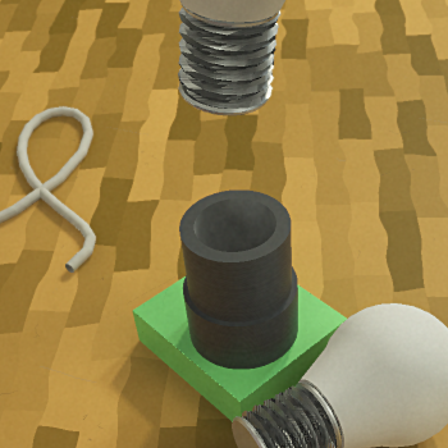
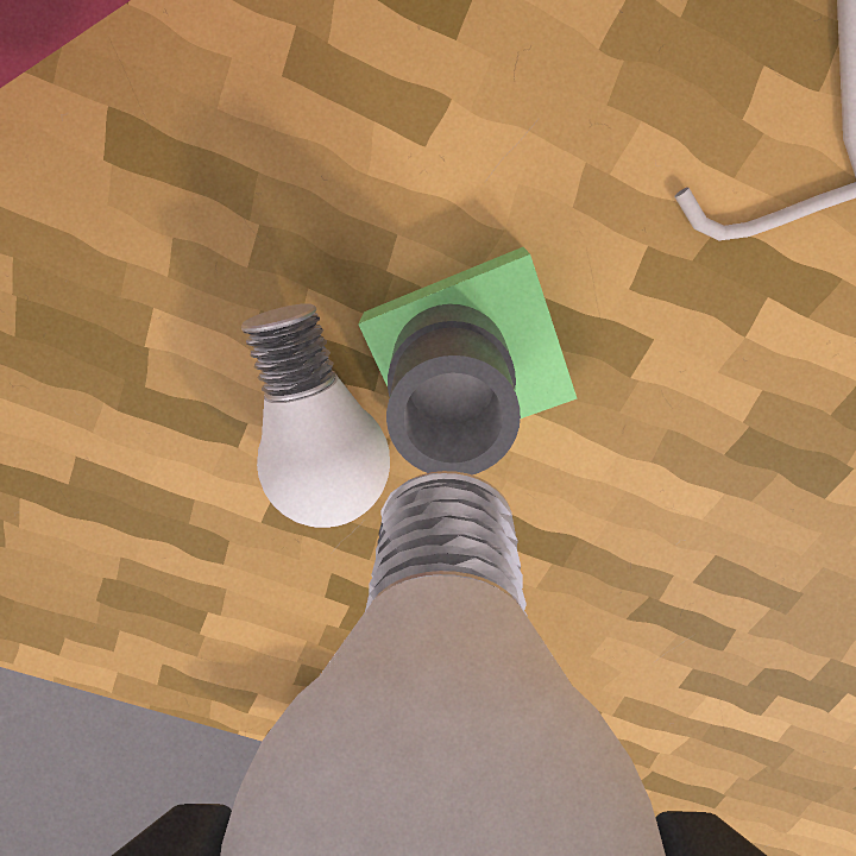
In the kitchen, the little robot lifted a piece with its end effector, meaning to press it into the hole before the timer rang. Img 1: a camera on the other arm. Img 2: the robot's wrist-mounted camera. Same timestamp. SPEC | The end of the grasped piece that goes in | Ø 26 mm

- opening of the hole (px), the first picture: (235, 224)
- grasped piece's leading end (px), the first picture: (224, 93)
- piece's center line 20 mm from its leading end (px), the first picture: (229, 22)
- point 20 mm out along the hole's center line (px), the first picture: (230, 173)
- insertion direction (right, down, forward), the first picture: [0.05, 0.69, 0.73]
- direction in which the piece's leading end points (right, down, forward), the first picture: [-0.09, 0.71, 0.70]
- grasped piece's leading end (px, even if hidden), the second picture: (447, 520)
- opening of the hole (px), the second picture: (453, 419)
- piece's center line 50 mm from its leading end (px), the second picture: (442, 803)
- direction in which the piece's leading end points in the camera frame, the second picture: [0.04, -0.54, 0.84]
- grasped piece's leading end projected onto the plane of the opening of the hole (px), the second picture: (445, 417)
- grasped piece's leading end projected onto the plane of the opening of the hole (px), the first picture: (235, 228)

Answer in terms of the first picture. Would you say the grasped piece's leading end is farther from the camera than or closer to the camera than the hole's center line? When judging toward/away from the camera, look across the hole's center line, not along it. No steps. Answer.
closer

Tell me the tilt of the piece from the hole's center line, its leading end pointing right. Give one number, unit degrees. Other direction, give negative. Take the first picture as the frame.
-8.0

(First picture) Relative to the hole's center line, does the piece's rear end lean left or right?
right

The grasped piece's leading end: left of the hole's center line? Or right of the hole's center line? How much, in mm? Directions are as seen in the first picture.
right, 0.2 mm

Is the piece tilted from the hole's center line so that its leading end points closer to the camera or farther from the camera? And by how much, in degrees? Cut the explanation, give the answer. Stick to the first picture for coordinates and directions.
closer, 1.2°

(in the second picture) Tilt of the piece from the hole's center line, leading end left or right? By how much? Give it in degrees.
right, 1.5°
